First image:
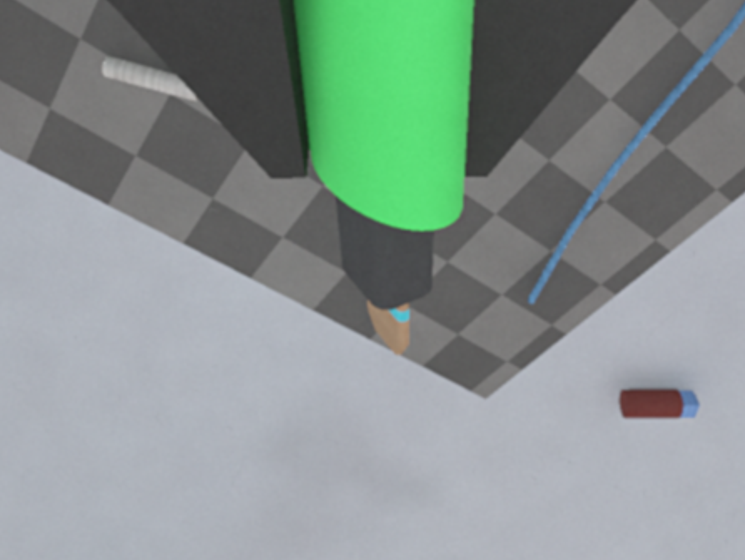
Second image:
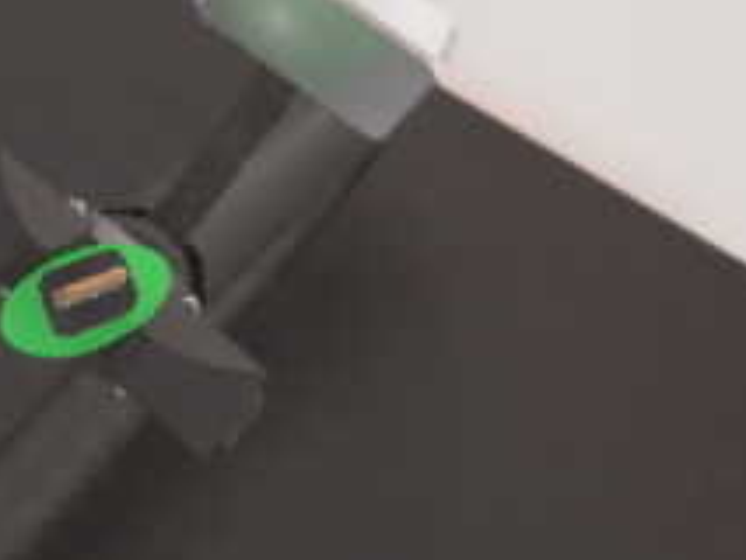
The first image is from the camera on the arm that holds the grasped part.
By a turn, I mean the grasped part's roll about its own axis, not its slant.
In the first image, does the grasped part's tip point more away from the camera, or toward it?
away
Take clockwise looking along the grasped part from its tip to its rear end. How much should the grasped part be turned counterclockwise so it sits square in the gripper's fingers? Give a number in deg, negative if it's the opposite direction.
29
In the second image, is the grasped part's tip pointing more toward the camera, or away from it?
toward
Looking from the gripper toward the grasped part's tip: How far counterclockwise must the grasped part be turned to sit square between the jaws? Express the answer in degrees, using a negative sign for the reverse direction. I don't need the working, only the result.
-29
